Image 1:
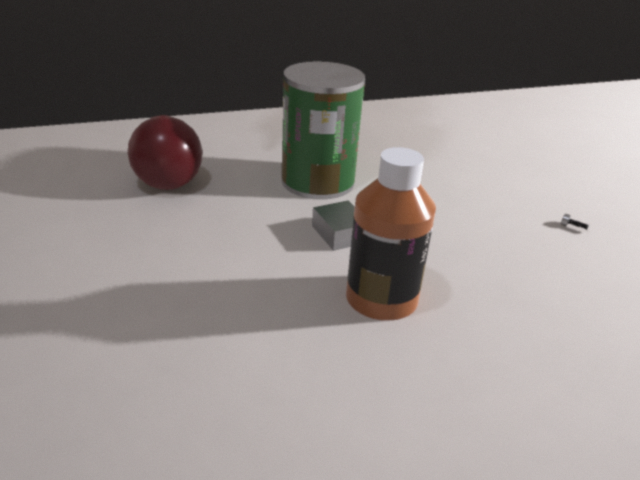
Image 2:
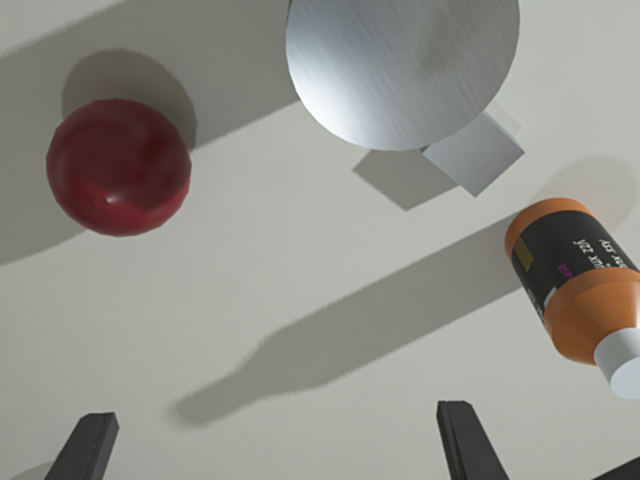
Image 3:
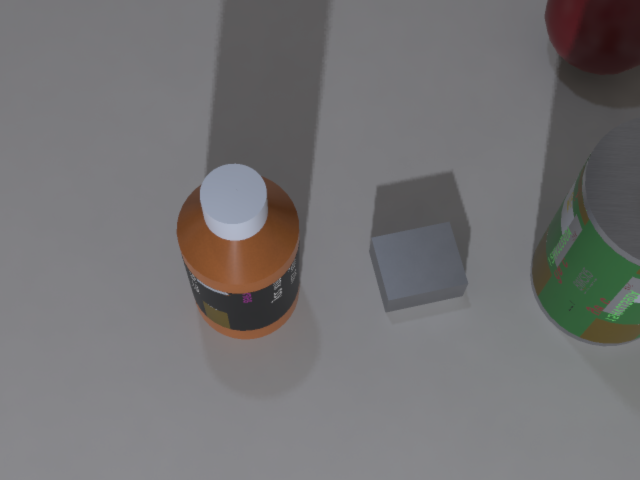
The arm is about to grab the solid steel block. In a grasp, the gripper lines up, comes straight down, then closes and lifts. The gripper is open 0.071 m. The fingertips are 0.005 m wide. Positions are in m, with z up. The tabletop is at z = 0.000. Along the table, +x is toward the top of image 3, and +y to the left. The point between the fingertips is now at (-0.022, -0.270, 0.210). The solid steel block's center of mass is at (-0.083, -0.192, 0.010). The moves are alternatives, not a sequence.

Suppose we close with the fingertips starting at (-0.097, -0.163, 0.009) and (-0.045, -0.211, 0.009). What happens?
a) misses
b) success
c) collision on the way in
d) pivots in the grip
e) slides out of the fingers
e

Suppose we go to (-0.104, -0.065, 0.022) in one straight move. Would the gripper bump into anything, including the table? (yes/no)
yes

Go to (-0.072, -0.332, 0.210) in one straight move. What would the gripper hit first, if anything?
Nothing
